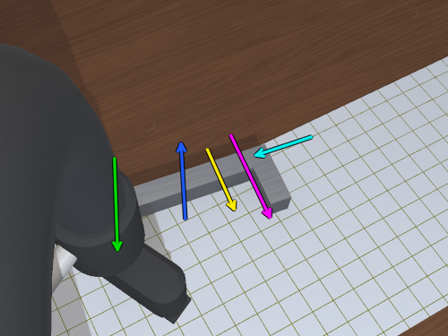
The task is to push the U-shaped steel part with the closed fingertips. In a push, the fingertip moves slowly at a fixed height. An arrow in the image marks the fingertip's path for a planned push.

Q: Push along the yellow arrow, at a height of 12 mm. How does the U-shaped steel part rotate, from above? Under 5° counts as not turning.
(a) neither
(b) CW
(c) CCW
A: b
